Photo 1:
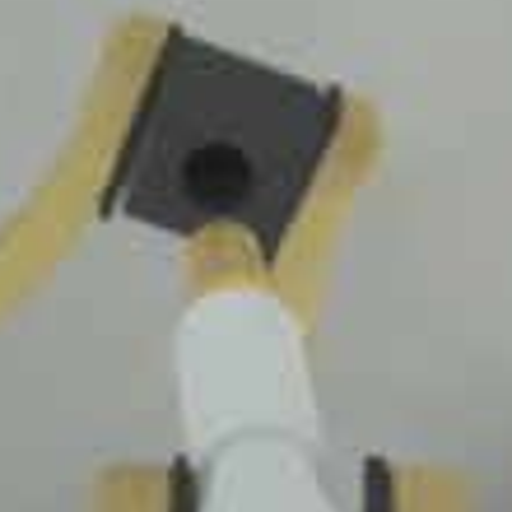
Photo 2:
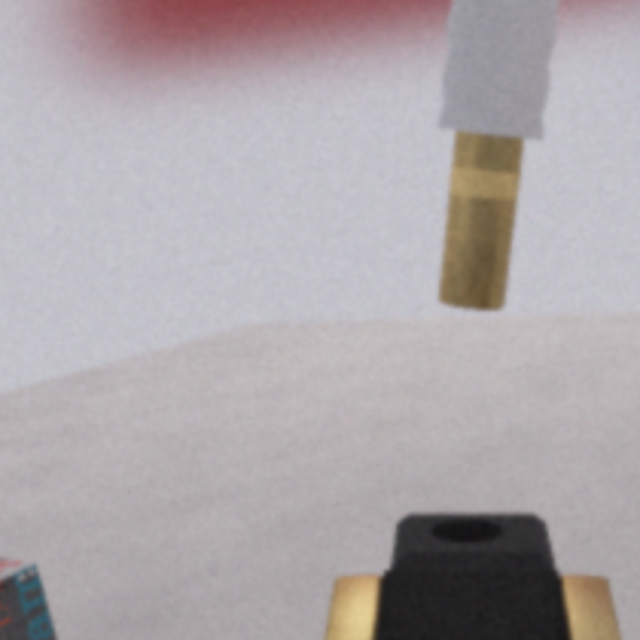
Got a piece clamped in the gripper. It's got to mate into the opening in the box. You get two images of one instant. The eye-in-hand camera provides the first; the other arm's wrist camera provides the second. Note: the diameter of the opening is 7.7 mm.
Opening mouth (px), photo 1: (217, 178)
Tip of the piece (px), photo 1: (222, 253)
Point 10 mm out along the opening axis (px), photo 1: (214, 216)
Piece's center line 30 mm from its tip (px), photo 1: (252, 430)
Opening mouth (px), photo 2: (467, 530)
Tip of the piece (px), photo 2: (471, 304)
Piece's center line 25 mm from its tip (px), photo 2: (501, 37)
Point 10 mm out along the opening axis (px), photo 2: (467, 437)
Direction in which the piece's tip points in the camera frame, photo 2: [-0.11, 0.94, 0.32]
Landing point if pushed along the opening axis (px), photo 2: (470, 524)
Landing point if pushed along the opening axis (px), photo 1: (227, 160)
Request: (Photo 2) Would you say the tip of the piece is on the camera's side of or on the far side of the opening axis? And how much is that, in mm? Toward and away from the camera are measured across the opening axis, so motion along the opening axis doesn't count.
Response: Far side, 2 mm
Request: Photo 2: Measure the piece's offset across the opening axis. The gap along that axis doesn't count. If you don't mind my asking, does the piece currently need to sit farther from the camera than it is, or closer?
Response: closer
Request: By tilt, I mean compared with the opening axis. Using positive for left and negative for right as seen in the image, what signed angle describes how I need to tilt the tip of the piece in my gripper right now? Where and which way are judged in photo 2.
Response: -6°
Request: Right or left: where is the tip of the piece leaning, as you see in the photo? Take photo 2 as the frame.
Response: left
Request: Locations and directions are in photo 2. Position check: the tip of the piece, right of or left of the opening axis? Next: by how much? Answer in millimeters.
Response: 0 mm
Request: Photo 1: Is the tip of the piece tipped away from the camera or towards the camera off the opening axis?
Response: Towards
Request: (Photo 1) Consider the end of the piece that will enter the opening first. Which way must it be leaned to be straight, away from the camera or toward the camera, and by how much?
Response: Away from the camera, 2°
